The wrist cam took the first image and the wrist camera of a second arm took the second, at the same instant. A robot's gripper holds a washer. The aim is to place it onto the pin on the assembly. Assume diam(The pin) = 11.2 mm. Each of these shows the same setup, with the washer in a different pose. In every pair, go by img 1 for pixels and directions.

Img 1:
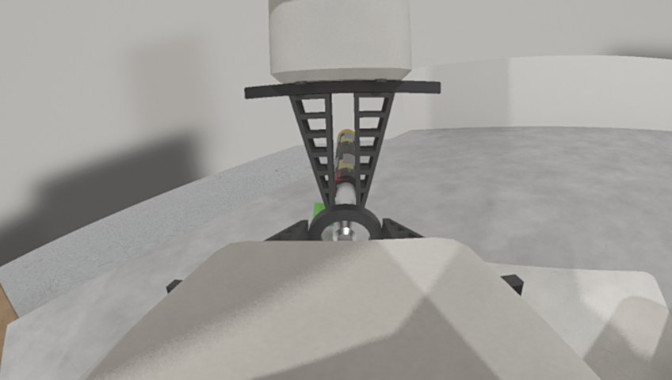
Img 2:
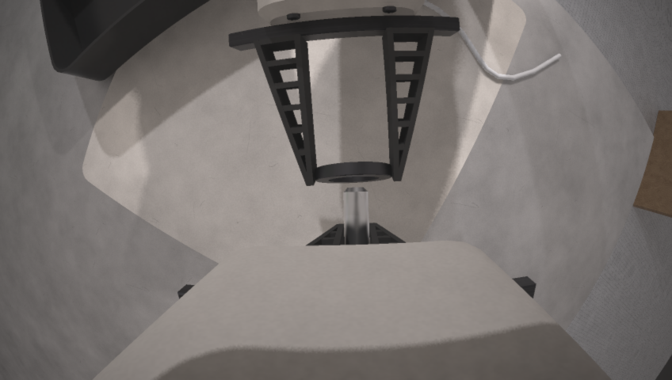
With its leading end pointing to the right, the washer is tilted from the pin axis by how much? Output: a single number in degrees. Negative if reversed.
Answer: -1
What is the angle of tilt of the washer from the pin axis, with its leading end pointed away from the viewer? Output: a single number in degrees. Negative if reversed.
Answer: -3
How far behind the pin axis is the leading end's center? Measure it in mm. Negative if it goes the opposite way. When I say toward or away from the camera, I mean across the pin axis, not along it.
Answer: -6

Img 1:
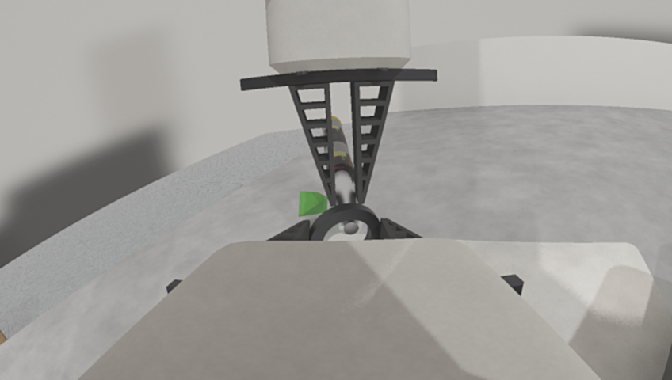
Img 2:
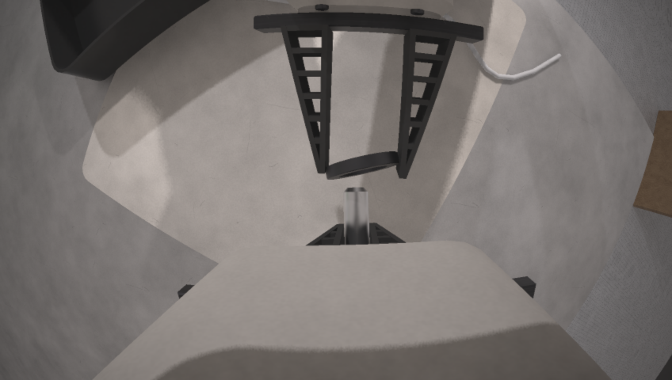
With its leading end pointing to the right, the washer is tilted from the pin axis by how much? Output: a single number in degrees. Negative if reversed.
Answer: -10
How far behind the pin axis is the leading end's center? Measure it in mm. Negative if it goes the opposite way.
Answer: -3

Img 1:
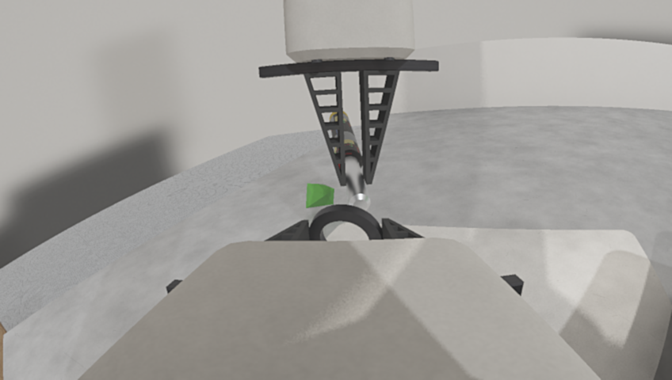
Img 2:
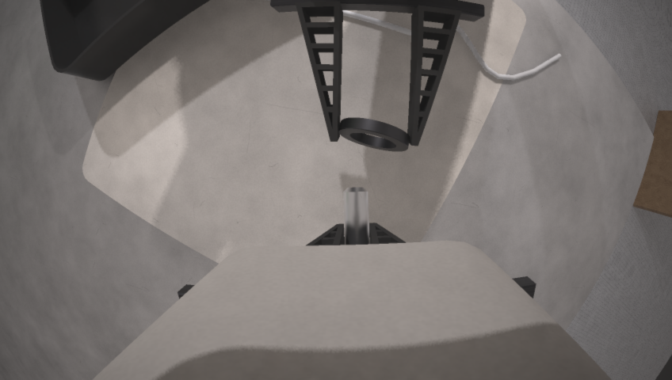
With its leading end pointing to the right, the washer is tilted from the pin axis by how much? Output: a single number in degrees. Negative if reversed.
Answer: +17
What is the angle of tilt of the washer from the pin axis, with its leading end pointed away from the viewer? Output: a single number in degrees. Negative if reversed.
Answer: 0
